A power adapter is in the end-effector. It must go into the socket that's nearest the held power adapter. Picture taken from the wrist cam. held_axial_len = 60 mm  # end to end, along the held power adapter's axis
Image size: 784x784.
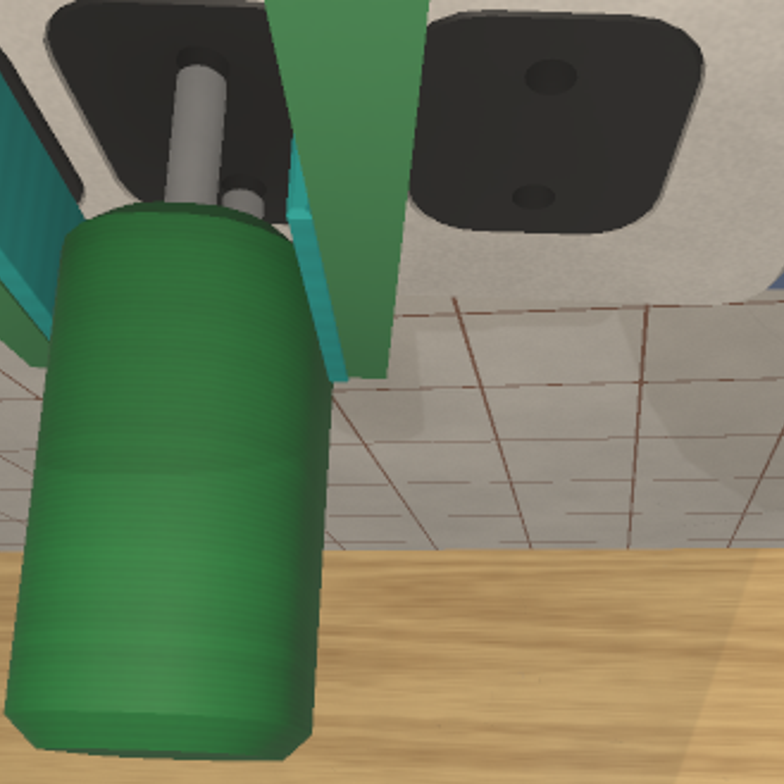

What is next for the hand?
It's lined up and straight, so slide it straight in.

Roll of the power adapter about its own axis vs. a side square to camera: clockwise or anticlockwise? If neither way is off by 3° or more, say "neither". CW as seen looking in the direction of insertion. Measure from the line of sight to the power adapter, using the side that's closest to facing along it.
Anticlockwise
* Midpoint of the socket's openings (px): [225, 131]
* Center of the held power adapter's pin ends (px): [225, 143]
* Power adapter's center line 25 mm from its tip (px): [204, 377]
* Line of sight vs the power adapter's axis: 56°
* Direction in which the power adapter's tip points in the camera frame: [0.03, -0.98, 0.21]
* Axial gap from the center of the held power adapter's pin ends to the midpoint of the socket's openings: 1.2 mm
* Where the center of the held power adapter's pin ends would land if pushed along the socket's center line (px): [226, 132]
